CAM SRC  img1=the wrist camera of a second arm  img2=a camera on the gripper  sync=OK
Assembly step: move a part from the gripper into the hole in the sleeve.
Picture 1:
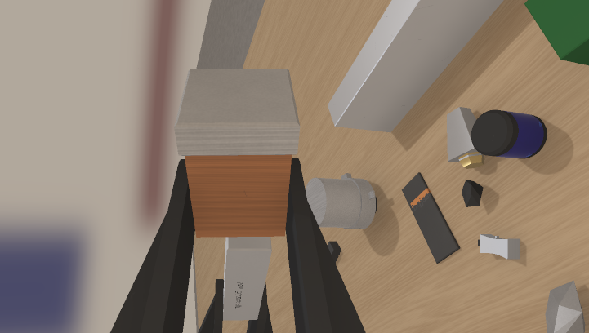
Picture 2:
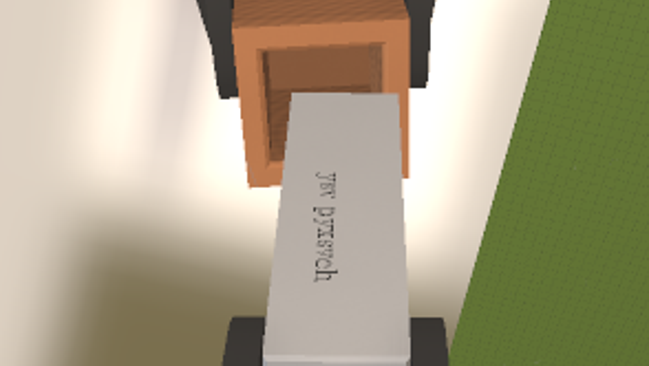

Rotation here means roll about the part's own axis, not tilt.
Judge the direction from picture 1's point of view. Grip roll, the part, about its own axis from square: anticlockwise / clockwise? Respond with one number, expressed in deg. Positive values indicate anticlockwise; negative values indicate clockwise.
0
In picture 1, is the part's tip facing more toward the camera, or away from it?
toward
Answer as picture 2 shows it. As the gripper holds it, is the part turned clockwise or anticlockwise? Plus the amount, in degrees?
0°
